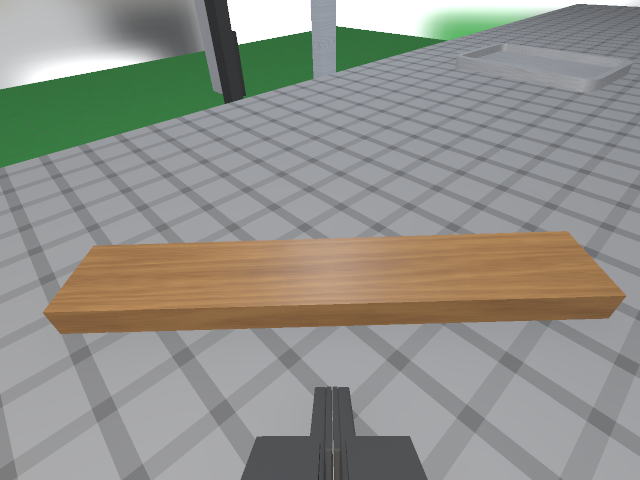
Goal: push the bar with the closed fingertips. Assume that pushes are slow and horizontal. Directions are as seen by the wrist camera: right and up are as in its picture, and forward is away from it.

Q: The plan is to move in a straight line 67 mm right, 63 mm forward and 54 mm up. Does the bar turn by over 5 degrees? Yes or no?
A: Yes
